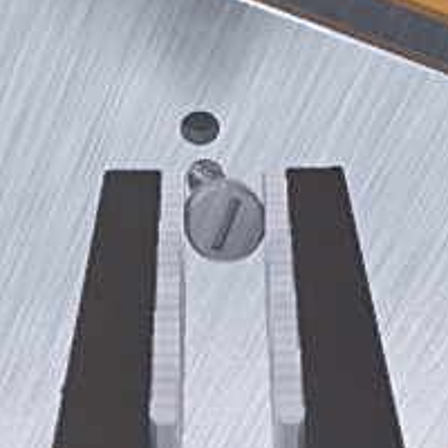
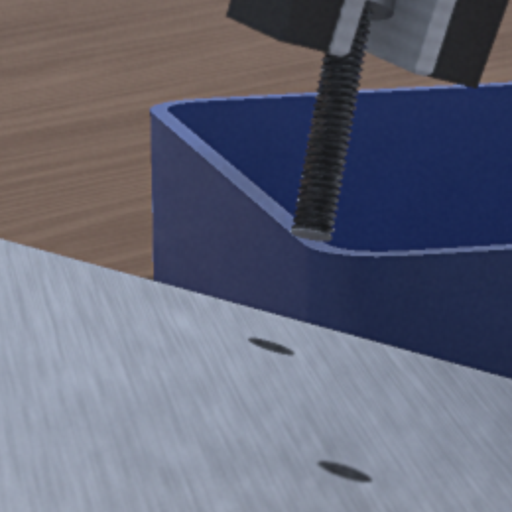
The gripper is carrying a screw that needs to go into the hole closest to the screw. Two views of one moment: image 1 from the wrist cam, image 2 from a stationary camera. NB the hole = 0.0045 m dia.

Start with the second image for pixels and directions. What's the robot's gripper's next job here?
Swing the screw's rear end 7° to the right and 20° nearer to the camera, pivoting on its tip. Then push it straight in.

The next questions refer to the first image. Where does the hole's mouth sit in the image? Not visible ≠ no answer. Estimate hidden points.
[199, 128]

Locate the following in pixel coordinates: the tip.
[204, 176]

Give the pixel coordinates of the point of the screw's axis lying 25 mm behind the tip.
[226, 224]

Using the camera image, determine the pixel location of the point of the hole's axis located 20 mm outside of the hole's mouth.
[198, 222]

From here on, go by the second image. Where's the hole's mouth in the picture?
[271, 346]

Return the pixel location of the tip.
[311, 236]

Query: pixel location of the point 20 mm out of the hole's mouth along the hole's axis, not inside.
[337, 140]

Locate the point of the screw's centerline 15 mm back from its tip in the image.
[339, 78]

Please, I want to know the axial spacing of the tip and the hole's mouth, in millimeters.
11 mm

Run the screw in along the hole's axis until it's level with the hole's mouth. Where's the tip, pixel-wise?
[275, 347]

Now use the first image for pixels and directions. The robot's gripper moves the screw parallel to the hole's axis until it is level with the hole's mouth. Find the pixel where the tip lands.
[204, 127]
